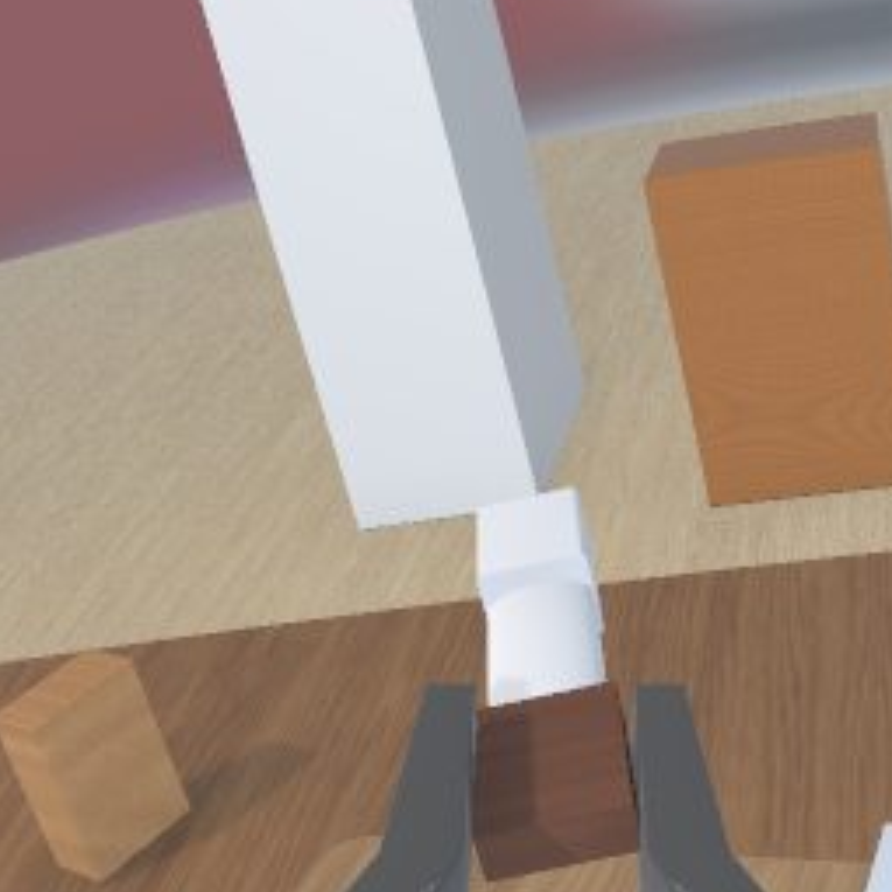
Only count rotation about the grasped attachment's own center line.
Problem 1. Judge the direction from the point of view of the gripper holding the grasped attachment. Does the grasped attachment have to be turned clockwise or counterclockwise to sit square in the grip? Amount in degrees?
Clockwise, 12.7 degrees
